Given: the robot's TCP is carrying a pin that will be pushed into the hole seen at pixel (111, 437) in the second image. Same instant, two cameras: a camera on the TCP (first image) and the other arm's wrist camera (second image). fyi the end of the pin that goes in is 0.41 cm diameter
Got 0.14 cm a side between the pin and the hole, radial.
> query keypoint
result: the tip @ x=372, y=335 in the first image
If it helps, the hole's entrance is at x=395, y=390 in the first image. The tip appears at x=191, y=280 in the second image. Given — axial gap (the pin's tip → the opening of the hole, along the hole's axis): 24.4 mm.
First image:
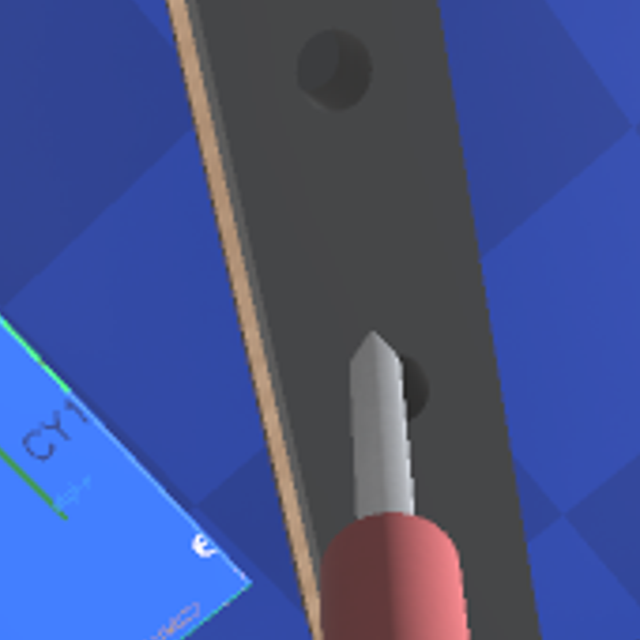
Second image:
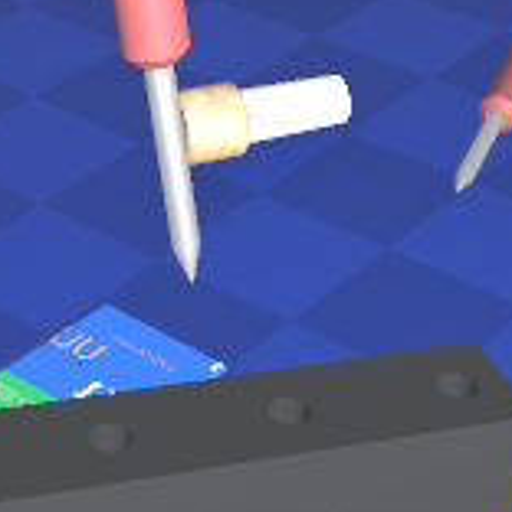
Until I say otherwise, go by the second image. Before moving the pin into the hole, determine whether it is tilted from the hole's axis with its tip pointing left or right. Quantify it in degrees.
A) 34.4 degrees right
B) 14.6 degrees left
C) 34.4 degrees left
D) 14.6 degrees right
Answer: D
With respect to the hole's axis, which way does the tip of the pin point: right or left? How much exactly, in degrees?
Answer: 14.6 degrees right
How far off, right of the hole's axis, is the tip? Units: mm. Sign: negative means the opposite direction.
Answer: 8.8
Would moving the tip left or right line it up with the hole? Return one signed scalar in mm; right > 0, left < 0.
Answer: -8.8
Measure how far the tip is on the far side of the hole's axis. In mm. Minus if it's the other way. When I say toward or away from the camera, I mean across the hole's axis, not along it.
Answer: 8.1
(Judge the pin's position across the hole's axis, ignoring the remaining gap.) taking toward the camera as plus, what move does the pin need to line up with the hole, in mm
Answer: +8.1 mm
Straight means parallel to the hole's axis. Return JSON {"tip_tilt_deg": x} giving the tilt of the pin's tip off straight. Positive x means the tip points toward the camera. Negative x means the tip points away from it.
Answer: {"tip_tilt_deg": 2.5}
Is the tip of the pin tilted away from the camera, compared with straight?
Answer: No
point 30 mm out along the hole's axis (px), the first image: x=449, y=473
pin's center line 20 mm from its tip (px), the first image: x=381, y=452
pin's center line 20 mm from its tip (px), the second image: x=172, y=158
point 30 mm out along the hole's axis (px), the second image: x=131, y=269
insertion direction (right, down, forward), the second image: [-0.11, 0.82, 0.56]
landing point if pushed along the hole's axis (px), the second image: x=172, y=413
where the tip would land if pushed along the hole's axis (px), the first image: x=337, y=283
